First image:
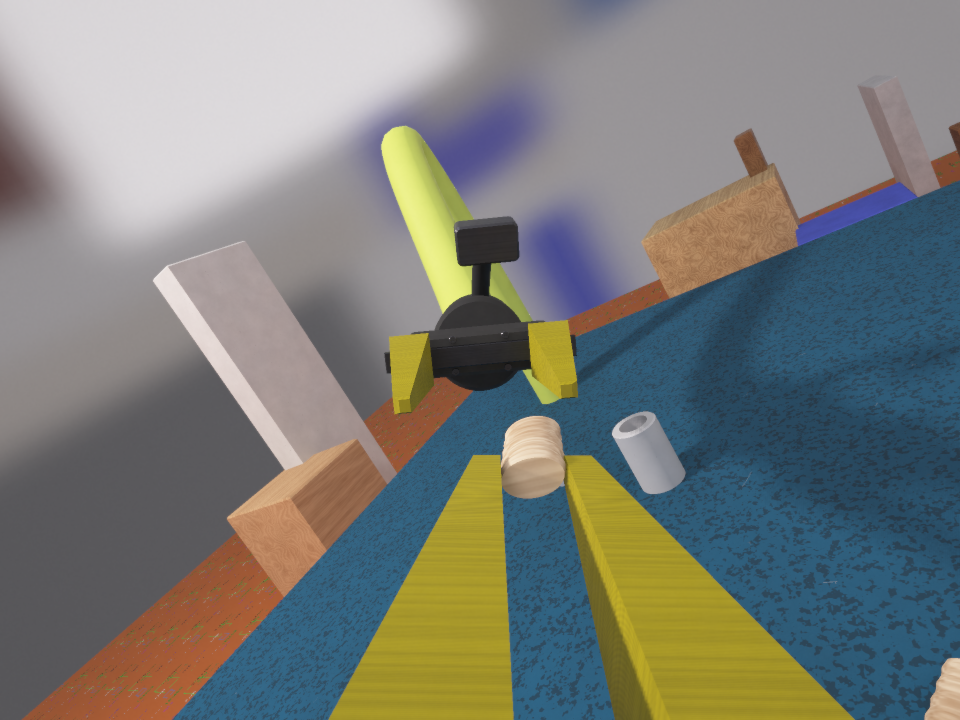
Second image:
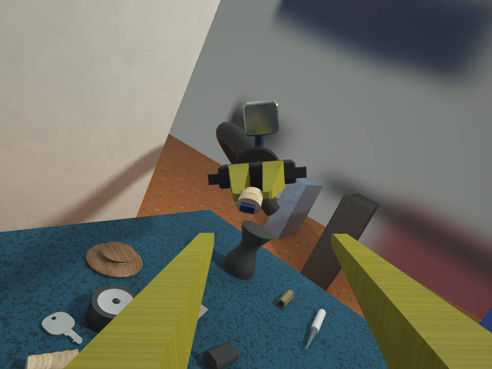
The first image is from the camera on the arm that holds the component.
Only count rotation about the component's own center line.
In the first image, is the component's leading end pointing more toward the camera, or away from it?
Away
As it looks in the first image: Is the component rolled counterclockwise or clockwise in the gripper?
Counterclockwise
